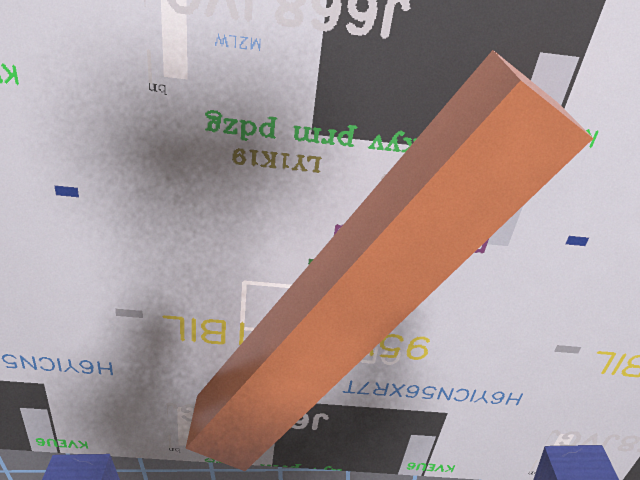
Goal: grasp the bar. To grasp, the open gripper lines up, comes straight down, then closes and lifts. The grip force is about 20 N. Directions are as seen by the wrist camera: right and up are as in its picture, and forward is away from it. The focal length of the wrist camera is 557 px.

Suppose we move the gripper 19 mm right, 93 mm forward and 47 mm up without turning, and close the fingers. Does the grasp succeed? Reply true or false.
true

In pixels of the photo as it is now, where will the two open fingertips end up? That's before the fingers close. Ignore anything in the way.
(270, 233) and (487, 228)
